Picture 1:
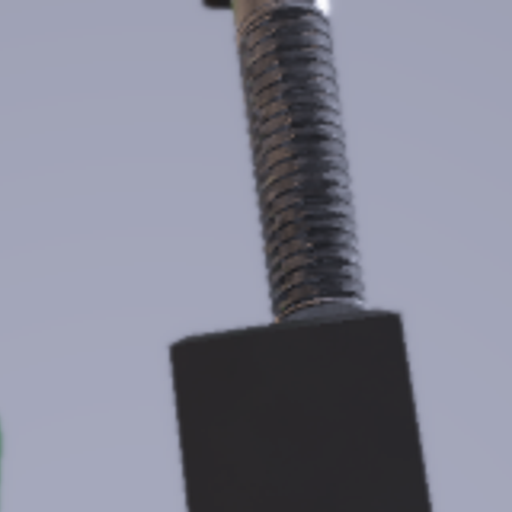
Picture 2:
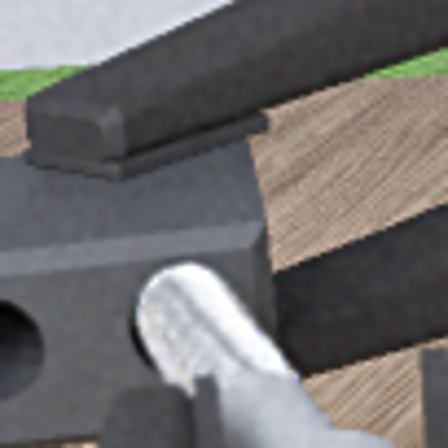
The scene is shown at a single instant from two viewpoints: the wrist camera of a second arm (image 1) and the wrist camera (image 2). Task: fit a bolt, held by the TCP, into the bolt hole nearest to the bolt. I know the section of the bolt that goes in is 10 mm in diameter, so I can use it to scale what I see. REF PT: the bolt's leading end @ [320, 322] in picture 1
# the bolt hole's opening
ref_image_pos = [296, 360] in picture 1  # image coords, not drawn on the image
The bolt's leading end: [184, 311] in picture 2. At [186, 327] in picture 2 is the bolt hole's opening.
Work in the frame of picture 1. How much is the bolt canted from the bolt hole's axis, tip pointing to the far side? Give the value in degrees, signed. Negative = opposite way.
10

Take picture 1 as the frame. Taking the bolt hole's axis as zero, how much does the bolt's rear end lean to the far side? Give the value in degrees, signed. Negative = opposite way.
-10

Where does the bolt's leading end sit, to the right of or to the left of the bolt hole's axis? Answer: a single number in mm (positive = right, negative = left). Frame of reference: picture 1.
2.9

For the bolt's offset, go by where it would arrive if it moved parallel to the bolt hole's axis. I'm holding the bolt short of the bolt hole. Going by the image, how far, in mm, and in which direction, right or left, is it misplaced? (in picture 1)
2.9 mm, right

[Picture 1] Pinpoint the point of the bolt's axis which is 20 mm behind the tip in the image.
[295, 133]

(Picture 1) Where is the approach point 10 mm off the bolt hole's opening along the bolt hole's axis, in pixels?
[284, 273]

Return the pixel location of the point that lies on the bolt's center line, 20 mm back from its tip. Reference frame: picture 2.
[230, 379]

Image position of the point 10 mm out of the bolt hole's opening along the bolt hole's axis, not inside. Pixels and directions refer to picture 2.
[188, 361]

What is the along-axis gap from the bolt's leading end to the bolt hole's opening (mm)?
3.8

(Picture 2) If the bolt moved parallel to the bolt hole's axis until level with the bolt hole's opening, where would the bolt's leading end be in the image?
[184, 299]

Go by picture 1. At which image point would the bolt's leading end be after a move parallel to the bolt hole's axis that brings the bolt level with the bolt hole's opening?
[325, 355]
